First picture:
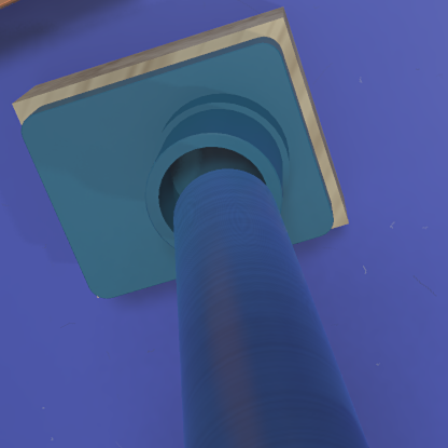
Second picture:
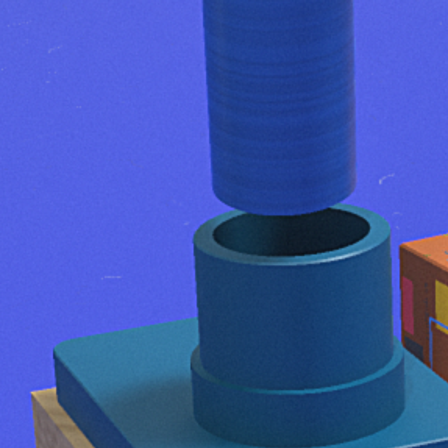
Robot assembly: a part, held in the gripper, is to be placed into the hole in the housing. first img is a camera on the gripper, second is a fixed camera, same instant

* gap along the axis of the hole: 11.1 mm
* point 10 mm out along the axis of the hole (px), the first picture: (210, 212)
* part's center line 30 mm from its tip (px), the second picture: (279, 36)
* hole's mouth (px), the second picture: (291, 230)
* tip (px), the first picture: (226, 218)
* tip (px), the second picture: (284, 182)
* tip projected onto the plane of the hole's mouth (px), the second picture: (286, 237)
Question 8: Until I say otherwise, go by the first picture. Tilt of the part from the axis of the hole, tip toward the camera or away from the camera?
away
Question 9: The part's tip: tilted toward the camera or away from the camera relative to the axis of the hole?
away
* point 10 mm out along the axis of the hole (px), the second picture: (289, 181)
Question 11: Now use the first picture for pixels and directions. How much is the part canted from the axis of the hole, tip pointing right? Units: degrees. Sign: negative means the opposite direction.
-8
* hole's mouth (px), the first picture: (213, 199)
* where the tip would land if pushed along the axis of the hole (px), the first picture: (228, 202)
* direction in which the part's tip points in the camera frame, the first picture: [-0.17, -0.31, 0.94]
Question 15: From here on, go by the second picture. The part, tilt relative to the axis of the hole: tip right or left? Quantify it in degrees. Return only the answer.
0°
